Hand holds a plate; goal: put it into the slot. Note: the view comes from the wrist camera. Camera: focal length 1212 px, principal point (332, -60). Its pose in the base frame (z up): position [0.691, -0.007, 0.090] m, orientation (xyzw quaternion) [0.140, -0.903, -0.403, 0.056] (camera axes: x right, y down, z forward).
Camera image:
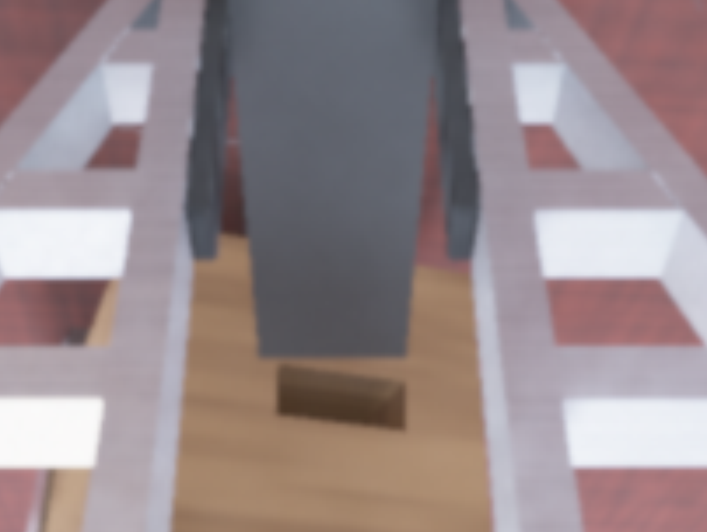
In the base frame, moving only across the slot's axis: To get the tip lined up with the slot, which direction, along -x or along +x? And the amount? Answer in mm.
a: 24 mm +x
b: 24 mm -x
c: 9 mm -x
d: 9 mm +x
c
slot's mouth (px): (342, 397)
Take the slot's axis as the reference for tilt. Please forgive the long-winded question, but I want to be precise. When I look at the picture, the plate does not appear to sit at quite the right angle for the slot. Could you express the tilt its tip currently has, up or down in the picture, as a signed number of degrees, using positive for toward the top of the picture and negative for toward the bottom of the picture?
-4.5°
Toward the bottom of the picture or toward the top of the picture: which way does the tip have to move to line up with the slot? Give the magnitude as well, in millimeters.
up, 4 mm
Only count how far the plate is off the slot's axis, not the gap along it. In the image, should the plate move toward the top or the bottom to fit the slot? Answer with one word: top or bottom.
top
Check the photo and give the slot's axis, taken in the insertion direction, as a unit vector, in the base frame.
[0.00, 1.00, 0.00]
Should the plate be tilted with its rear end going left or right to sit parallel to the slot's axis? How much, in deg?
right, 17.3°
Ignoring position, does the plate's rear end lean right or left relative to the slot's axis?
left
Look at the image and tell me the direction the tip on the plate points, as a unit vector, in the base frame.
[-0.30, 0.95, 0.08]
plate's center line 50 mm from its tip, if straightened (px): (520, 84)
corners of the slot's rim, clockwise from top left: (277, 363), (405, 380), (406, 431), (275, 415)
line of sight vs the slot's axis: 27.4°
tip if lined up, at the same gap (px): (408, 317)
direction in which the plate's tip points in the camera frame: [0.00, 0.72, 0.69]
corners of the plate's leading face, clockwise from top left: (260, 315), (404, 315), (406, 359), (258, 359)
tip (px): (332, 337)
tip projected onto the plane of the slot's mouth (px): (272, 417)
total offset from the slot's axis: 10 mm
